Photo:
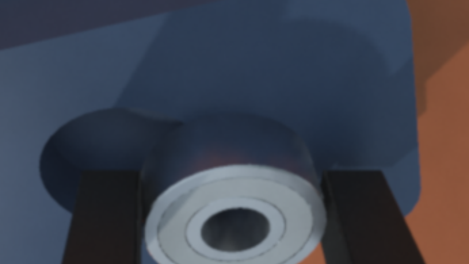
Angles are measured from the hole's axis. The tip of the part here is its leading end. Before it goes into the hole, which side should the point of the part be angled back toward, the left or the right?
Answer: It should be angled back toward the right.
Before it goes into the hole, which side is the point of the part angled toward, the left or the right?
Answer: It's angled toward the left.
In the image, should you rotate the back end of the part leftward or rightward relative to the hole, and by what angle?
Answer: Leftward, 2°
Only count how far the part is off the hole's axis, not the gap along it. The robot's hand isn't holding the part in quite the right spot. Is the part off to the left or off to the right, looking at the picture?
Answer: It's off to the right.
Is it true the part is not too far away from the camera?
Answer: No
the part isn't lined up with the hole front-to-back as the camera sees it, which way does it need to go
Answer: forward, toward the camera
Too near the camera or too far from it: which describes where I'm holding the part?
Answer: Too far from it.
